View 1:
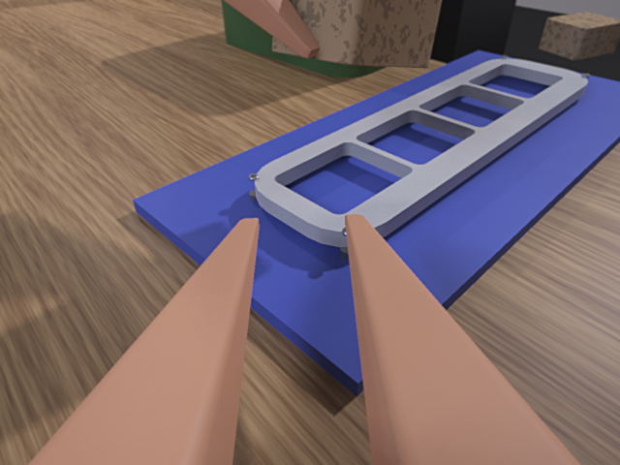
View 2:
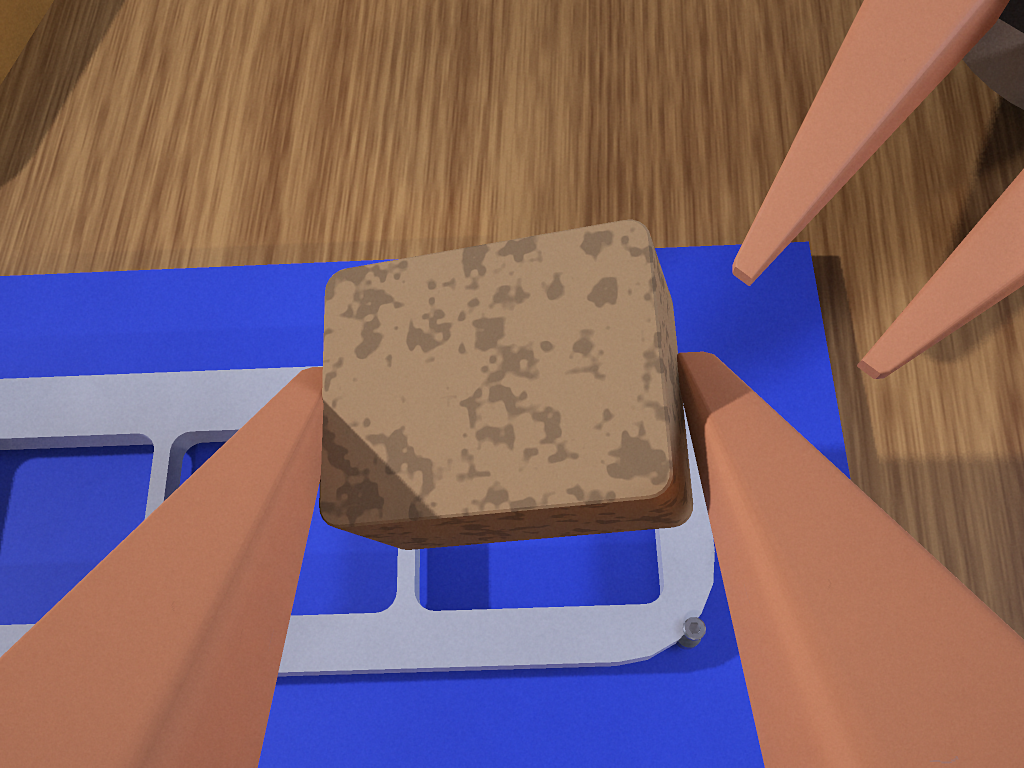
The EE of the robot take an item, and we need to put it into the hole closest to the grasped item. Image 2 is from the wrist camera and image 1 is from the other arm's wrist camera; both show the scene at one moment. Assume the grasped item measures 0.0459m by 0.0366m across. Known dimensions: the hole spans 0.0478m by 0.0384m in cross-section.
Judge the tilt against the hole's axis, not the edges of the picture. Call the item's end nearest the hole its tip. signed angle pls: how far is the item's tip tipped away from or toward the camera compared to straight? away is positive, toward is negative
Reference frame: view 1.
-14°
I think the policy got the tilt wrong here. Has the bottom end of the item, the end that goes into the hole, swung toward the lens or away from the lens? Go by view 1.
toward
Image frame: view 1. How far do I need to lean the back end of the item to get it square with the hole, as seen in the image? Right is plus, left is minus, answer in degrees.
-6°
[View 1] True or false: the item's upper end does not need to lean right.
true
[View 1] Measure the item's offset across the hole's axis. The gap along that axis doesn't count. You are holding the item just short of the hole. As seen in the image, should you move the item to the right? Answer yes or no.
No
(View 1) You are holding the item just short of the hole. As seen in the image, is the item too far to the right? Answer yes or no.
Yes
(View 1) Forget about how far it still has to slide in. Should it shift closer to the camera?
No
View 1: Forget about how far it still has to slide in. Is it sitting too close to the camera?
Yes
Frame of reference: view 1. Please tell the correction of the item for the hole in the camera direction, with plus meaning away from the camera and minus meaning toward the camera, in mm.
+0.8 mm
